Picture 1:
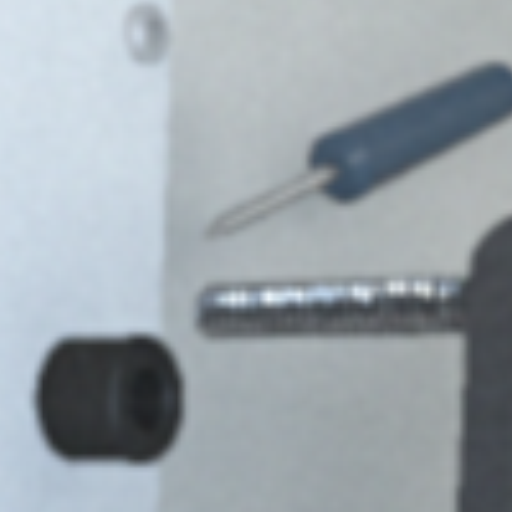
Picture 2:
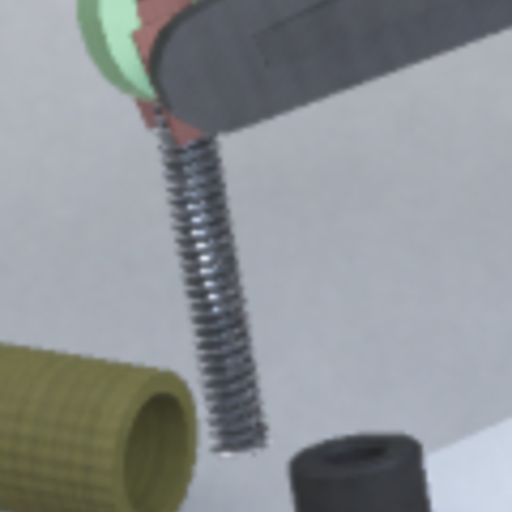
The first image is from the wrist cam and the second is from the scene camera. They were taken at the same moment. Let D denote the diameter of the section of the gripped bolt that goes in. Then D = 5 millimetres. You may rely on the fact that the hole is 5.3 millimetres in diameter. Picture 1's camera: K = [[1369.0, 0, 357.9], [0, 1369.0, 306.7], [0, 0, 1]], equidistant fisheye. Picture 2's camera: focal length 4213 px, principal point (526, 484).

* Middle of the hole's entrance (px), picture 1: (152, 399)
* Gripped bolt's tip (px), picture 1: (206, 311)
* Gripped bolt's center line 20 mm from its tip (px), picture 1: (422, 305)
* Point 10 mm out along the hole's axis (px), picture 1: (256, 400)
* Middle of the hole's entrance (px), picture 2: (353, 451)
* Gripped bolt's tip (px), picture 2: (240, 449)
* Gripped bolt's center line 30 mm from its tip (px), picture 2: (178, 81)
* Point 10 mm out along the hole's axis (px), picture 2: (334, 331)
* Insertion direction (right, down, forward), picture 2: [0.14, 0.95, 0.29]
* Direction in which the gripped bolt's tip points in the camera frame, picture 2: [0.14, 0.95, 0.29]
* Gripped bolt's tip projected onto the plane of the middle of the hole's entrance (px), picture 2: (244, 475)
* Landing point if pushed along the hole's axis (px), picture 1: (185, 312)
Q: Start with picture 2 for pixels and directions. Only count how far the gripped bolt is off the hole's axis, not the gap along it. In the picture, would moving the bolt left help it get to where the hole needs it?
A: No
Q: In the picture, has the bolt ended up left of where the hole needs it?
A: Yes
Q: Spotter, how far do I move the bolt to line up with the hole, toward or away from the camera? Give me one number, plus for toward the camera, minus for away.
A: -2 mm
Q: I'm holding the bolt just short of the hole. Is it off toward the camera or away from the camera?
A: It's off toward the camera.
